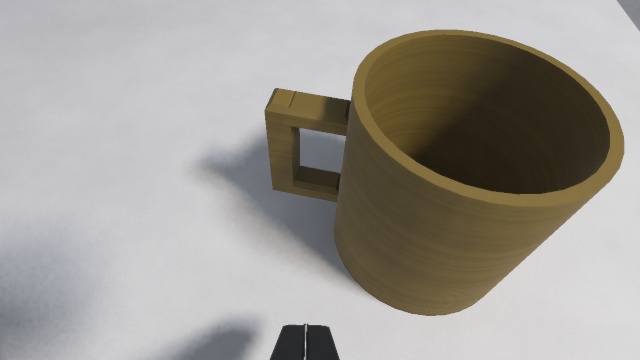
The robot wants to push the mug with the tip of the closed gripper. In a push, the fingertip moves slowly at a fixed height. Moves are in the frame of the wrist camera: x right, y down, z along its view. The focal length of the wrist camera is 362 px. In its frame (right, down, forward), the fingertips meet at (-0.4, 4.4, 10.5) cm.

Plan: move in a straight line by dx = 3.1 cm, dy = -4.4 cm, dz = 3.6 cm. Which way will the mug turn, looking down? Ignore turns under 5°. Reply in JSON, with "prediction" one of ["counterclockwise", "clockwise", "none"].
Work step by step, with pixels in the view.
The push goes from (305, 330) to (388, 179).
In the view, it goes mostly up.
The center of mass is at (421, 187). Projected to the push's height, it's at (422, 183).
The push's line passes left of the center of mass.
Pushing up, left of the center of mass, turns it clockwise.
Answer: {"prediction": "clockwise"}

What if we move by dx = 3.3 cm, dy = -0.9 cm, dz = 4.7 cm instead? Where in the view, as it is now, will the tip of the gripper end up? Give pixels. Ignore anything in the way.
(389, 263)

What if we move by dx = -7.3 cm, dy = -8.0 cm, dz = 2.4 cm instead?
(104, 79)

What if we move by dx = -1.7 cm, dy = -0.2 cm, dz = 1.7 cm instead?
(256, 302)

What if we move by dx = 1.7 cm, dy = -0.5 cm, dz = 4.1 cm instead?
(351, 275)

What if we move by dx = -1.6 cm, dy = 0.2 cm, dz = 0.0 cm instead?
(249, 337)
